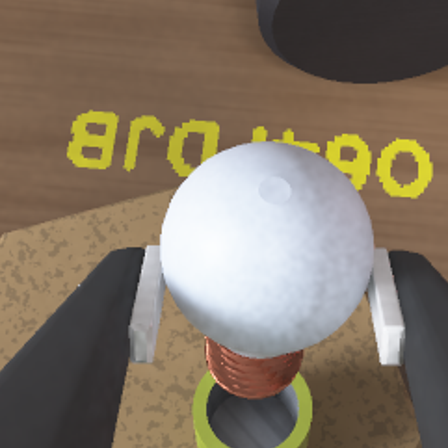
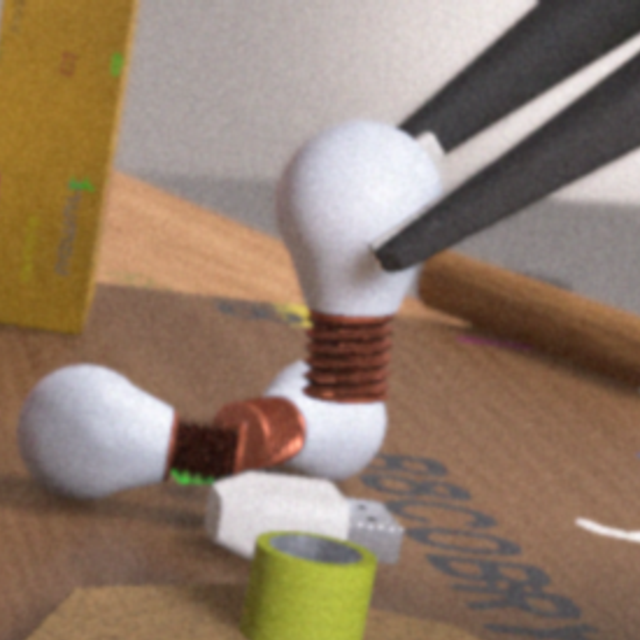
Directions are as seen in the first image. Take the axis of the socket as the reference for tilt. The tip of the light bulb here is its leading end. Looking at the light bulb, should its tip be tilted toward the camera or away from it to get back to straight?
away

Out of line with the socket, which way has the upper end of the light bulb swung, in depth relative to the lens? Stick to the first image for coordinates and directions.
Away from the lens

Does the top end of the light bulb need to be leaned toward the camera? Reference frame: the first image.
Yes

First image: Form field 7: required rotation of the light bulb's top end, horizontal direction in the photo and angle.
Left, 3°
